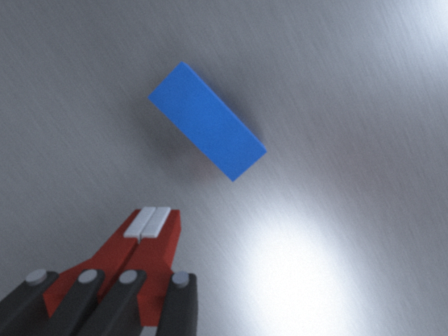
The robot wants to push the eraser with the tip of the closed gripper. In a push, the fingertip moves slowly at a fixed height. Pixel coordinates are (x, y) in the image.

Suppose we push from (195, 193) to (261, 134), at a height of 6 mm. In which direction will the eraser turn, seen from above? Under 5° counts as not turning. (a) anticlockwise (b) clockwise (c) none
a
